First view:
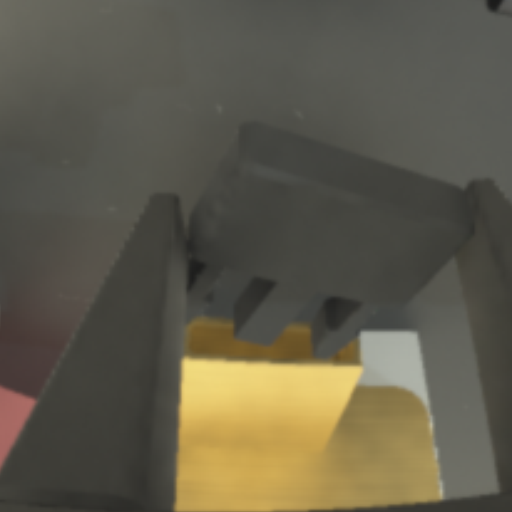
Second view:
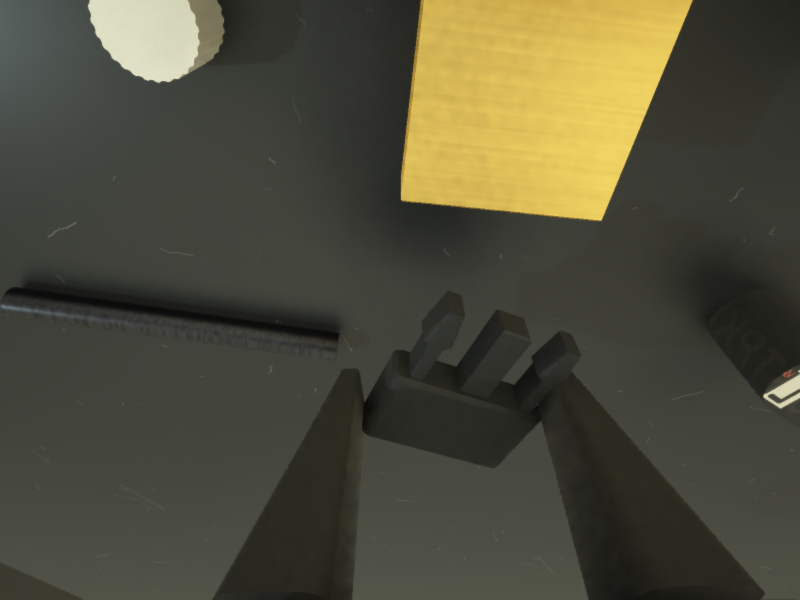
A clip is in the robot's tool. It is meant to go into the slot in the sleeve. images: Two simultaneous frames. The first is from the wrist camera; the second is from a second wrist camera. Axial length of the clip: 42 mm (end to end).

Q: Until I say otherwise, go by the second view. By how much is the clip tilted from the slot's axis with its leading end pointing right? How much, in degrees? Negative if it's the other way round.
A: +15.9
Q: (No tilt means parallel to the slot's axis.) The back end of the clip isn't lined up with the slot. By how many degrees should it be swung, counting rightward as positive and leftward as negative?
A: +15.9°
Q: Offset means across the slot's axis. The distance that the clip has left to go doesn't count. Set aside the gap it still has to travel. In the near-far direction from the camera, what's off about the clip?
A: It's too near the camera.
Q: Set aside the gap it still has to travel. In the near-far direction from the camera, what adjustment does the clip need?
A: Move it farther from the camera.
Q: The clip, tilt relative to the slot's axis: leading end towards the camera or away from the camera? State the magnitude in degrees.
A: away, 5.7°
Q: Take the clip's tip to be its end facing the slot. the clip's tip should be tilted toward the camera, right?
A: yes
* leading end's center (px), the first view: (250, 326)
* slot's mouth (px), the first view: (272, 342)
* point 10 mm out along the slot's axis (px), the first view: (279, 316)
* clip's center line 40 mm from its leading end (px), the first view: (360, 185)
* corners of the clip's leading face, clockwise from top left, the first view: (169, 289), (326, 327), (328, 360), (166, 324)
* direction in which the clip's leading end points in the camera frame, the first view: [-0.39, 0.73, 0.57]
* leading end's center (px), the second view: (514, 324)
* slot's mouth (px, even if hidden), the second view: (497, 199)
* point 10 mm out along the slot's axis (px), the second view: (486, 242)
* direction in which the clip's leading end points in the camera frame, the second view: [0.39, -0.73, -0.56]
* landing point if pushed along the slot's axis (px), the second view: (546, 230)
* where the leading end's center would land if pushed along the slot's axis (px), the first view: (237, 385)
